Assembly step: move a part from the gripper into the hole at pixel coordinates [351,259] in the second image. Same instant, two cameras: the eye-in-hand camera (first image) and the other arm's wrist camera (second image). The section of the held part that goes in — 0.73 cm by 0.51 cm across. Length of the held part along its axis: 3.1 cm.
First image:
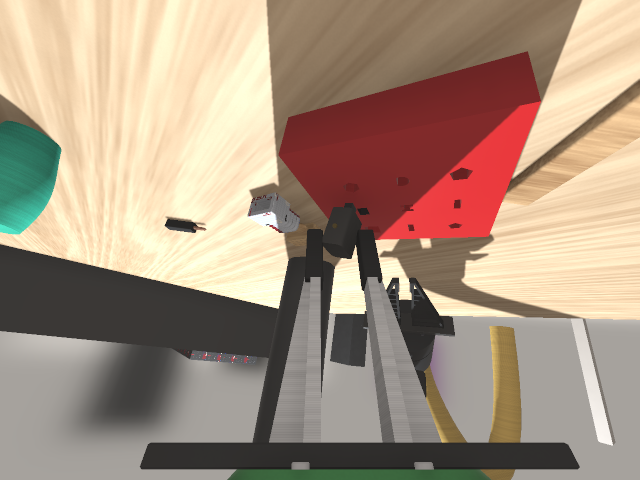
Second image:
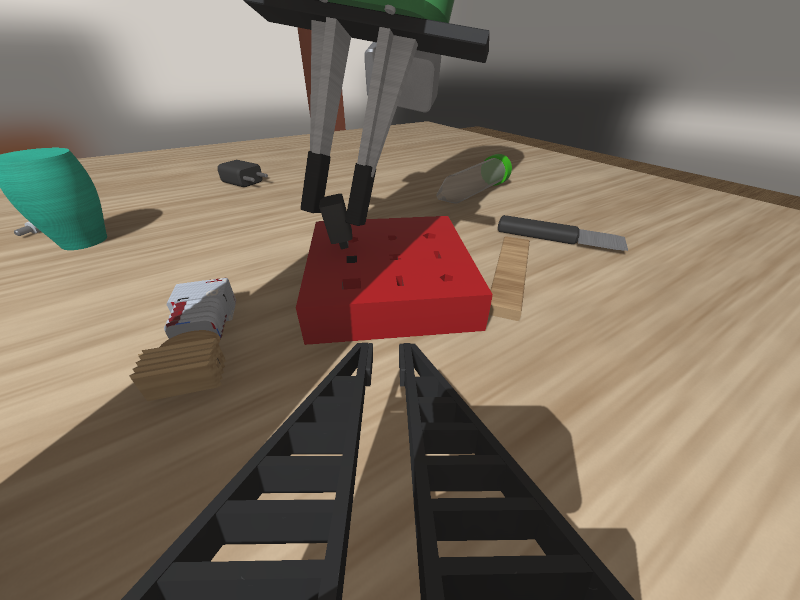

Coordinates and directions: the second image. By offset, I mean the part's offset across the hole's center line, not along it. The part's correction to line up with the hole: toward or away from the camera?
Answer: Toward
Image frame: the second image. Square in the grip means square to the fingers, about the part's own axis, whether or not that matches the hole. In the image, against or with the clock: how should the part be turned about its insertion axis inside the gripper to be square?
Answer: with the clock
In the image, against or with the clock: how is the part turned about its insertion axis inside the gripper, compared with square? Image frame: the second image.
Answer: against the clock
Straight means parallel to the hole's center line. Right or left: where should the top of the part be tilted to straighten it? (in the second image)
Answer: right
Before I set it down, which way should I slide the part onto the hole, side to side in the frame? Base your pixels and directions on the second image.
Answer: Right
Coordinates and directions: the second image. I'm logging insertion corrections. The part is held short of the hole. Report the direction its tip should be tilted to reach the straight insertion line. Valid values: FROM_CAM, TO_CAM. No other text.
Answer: FROM_CAM
